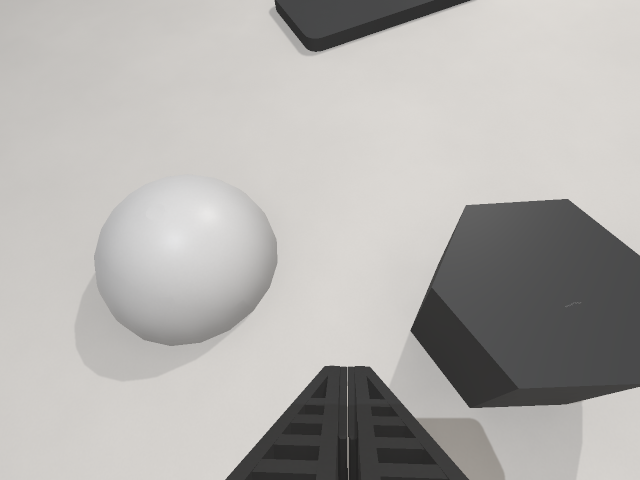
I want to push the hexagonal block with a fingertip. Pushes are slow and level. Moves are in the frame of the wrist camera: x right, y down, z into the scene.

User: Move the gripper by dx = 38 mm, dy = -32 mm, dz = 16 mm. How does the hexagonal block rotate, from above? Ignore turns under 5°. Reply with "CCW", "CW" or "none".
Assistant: CW
